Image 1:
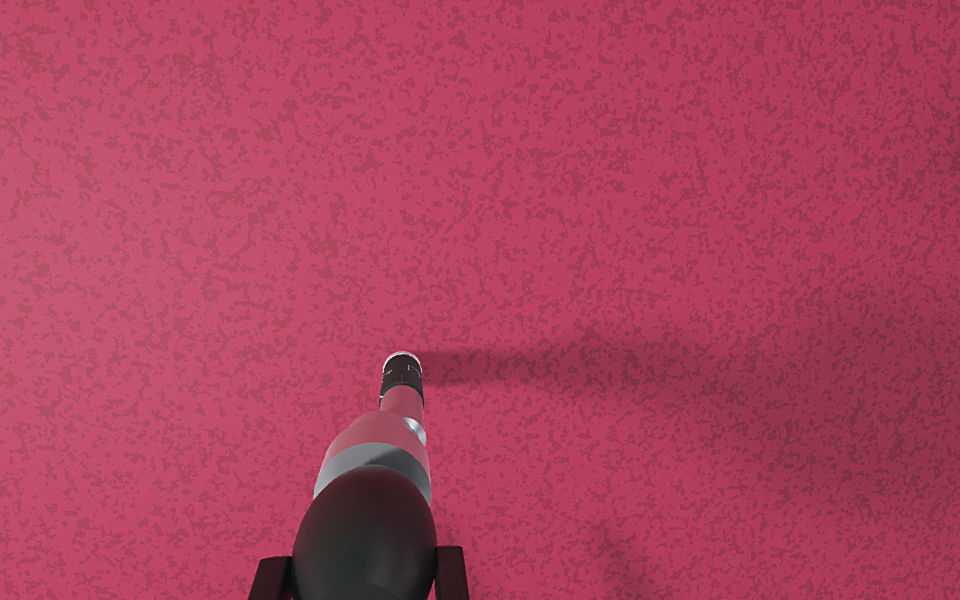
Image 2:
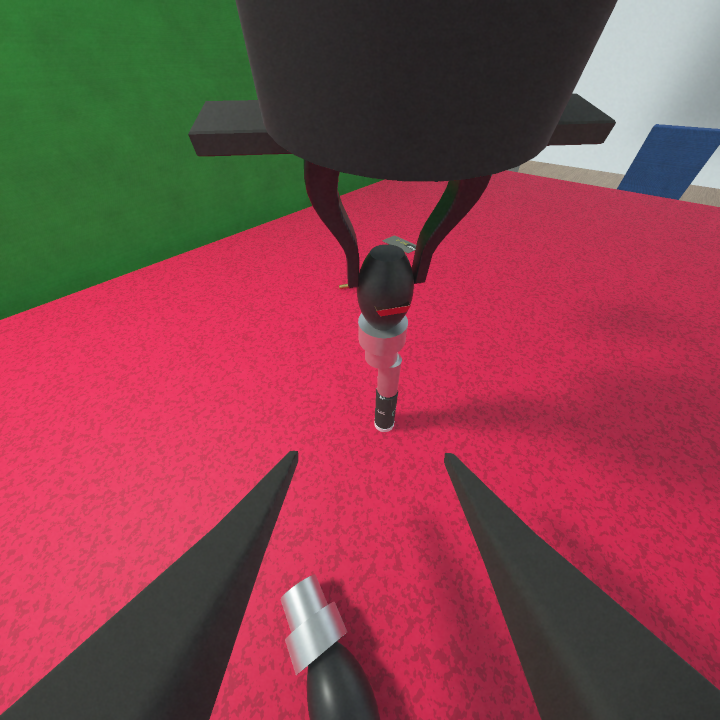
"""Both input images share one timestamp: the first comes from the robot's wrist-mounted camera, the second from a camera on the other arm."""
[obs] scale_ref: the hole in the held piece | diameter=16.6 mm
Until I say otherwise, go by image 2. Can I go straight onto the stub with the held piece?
Not yet. Shift the held piece 6.3 mm to the right and 1.0 mm further from the camera. Then slide it straight on.
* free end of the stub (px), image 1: (400, 443)
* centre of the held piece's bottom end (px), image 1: (379, 443)
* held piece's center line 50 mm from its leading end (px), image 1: (367, 543)
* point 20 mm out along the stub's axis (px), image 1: (400, 473)
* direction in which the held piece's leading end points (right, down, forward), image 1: [-0.13, -0.18, 0.98]
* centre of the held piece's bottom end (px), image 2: (380, 356)
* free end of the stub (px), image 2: (390, 356)
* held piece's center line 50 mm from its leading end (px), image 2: (384, 293)
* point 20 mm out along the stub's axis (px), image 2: (392, 334)
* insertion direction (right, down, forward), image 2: [0.01, 0.68, 0.73]
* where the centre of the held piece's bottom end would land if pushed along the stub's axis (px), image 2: (380, 357)
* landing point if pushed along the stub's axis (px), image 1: (379, 442)
